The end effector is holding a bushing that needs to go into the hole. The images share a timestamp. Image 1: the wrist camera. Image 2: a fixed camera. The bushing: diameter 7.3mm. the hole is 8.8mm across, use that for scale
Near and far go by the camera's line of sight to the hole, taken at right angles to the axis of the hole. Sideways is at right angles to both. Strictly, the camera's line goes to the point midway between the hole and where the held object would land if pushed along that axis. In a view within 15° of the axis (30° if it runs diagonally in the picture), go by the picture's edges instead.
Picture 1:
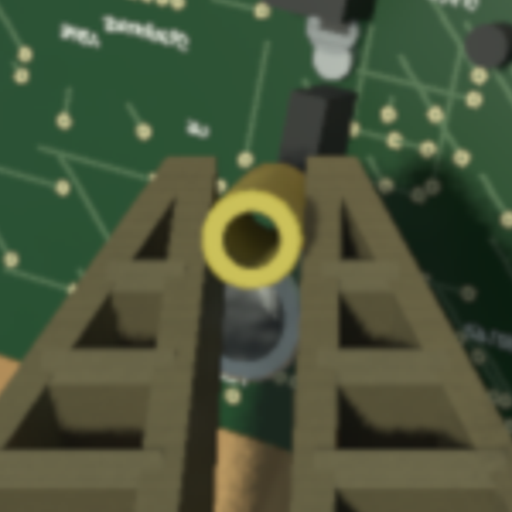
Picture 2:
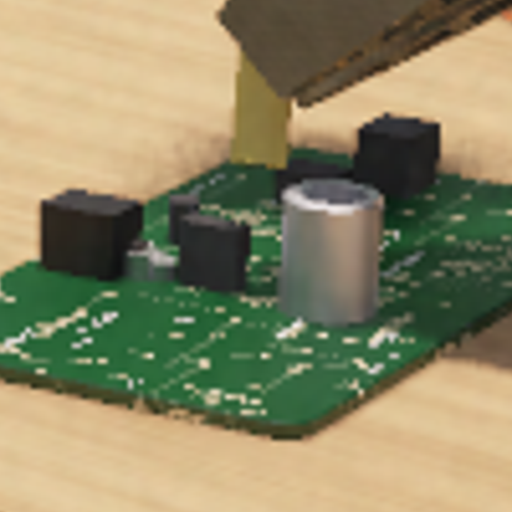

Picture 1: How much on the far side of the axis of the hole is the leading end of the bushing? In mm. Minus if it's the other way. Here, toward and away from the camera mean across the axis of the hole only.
-8

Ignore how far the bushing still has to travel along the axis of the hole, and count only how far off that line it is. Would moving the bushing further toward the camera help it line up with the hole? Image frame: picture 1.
No

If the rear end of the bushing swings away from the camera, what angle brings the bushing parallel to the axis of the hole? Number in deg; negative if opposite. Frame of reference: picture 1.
19

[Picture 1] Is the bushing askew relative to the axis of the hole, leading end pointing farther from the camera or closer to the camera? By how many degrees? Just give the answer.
farther, 19 degrees

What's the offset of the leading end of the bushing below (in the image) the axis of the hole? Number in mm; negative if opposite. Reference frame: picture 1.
-8
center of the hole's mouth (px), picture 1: (241, 316)
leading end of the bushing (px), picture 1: (274, 203)
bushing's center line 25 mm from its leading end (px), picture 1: (255, 233)
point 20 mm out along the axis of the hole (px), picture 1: (140, 365)
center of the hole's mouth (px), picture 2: (333, 194)
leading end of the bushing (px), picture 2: (258, 165)
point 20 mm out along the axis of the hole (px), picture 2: (342, 39)
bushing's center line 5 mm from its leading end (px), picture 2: (261, 125)
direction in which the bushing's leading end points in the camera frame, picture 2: [-0.08, 1.00, -0.05]
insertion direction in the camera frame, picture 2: [-0.03, 0.95, 0.30]
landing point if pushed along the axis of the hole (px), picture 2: (257, 175)
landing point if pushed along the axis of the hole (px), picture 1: (280, 201)

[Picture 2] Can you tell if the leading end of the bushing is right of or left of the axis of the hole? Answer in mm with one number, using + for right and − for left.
-10

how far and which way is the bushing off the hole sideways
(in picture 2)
10 mm left
